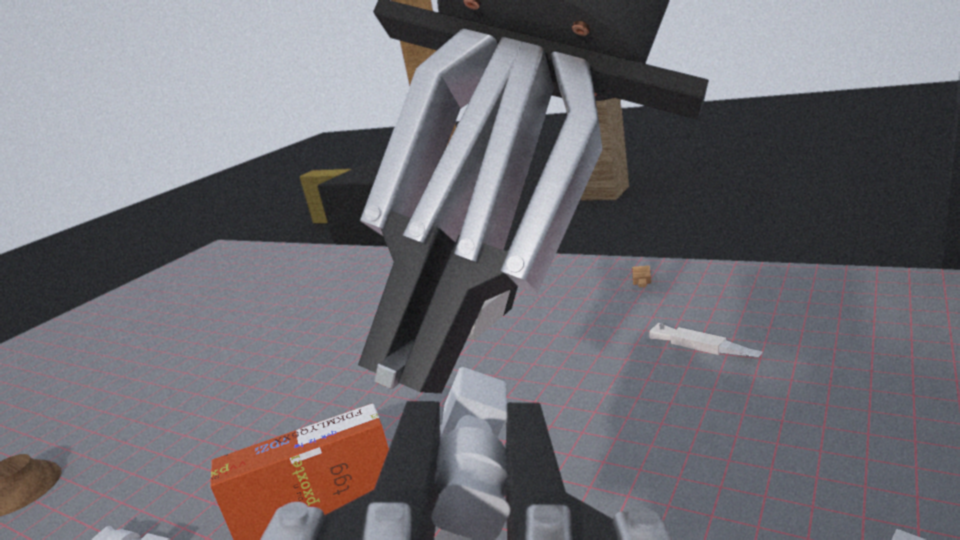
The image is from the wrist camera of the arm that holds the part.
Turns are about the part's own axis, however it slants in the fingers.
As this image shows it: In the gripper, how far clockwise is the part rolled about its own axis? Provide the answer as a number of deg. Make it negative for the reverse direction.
+20

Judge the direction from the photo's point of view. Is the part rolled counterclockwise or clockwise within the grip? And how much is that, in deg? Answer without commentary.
20 deg clockwise
